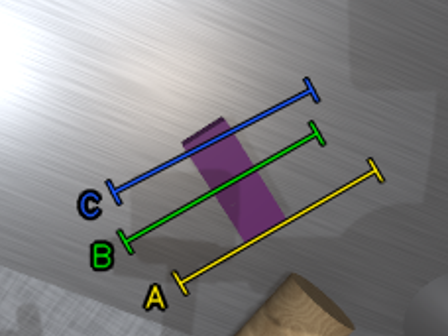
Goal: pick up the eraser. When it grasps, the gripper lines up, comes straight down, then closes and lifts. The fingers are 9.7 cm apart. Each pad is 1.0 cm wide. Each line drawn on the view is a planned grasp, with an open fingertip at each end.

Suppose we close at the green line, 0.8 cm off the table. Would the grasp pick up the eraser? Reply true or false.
false
